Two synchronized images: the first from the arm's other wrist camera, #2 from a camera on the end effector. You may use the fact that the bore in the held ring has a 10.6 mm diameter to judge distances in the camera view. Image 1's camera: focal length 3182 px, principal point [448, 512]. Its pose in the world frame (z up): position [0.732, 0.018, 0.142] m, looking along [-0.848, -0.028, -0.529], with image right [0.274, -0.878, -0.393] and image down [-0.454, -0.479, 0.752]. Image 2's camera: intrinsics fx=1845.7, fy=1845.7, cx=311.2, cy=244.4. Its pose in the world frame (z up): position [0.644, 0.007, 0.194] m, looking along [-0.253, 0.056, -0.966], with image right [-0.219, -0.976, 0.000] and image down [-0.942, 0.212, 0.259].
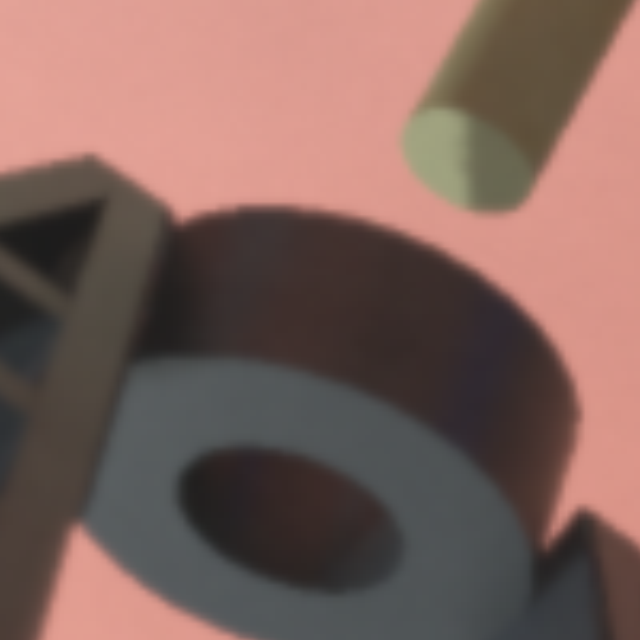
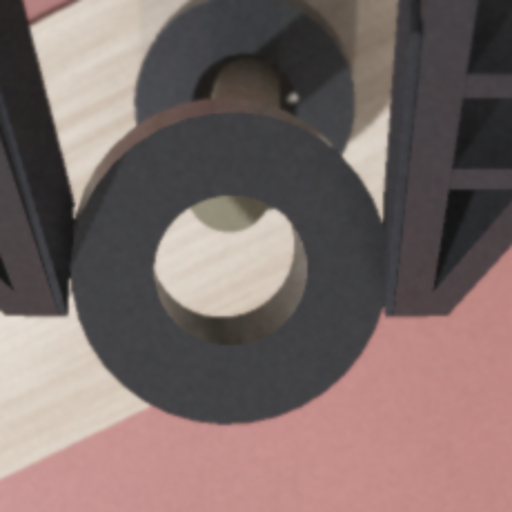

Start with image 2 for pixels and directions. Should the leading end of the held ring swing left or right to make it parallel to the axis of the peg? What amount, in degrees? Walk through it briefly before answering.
Leading end at [222, 246]
10 mm back along its center line: [232, 274]
If it were straight, that would be at [216, 284]
The difference has a component of 16.4 px right
At about 14.51 px/mm, that's 16.4 / 14.51 = 1.1 mm
Its tail end leans asin(1.1 / 10) = 6° that way, so its leading end points left
Answer: Right, 6 deg

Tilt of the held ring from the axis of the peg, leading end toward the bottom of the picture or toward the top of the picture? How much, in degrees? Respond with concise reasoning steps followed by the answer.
Leading end at [222, 246]
10 mm back along its center line: [232, 274]
If it were straight, that would be at [216, 284]
The difference has a component of 9.9 px toward the top of the picture
At about 13.94 px/mm, that's 9.9 / 13.94 = 0.7 mm
Its tail end leans asin(0.7 / 10) = 4° that way, so its leading end points toward the bottom of the picture
Answer: Down, 4 deg

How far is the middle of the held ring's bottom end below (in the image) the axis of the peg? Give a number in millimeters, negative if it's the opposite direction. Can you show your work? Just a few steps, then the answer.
Leading end at [222, 246], peg at [228, 191]
Gap along the axis ≈ 12.6 mm
Pushed straight on, it lands at [230, 206]
Its miss has a component of 14.8 px toward the bottom of the picture
Scale that way ≈ 12.05 px/mm
Offset = 14.8 / 12.05 = 1.2 mm
Answer: 1.2

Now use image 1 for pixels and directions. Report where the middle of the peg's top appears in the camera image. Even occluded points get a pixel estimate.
[466, 163]

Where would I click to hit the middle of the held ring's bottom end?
[347, 367]

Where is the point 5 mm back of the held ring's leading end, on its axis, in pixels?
[315, 452]

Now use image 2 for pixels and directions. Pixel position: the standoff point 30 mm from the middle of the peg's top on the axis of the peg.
[208, 298]

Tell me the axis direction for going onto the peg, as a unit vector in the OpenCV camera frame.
[0.00, -0.26, 0.97]

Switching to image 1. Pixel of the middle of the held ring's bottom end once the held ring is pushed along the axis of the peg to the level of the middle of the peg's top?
[455, 175]

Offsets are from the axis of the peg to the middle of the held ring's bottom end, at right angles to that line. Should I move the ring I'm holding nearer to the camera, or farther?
I should move it nearer.

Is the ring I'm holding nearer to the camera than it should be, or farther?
It's farther than it should be.
